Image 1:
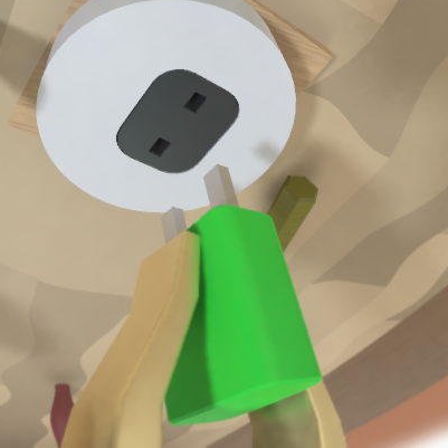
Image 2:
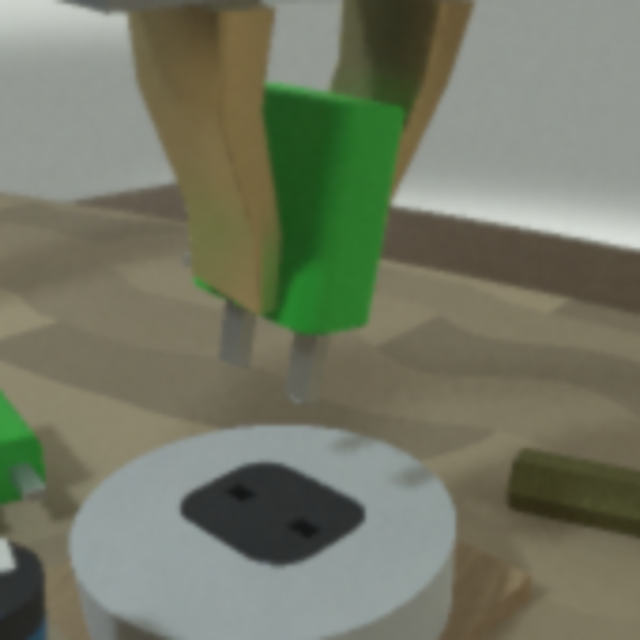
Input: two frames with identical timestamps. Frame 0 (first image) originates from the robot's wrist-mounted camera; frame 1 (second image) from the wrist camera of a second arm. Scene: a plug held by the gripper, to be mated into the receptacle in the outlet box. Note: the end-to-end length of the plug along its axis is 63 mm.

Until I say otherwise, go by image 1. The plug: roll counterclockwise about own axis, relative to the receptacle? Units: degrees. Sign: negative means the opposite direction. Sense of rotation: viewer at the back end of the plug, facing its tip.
0
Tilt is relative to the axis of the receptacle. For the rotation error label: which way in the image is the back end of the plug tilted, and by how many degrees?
Right, 5°
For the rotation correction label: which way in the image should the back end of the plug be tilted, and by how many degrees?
Left, 5°
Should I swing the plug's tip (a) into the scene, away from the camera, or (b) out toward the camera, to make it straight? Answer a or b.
a
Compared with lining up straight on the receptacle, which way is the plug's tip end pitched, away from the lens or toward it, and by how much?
Toward the lens, 10°
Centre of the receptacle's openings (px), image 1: (177, 125)
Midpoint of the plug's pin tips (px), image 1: (192, 192)
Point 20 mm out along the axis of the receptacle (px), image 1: (181, 164)
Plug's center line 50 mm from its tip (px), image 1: (230, 358)
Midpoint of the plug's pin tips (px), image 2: (266, 381)
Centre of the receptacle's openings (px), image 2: (271, 509)
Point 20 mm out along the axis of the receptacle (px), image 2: (265, 433)
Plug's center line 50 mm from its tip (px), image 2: (299, 152)
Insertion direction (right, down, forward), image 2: [0.05, 0.91, 0.42]
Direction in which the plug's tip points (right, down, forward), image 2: [-0.14, 0.92, 0.36]
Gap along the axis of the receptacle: 31.8 mm
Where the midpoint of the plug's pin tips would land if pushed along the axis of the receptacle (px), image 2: (275, 503)
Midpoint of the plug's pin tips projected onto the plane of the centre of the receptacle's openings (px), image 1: (184, 126)
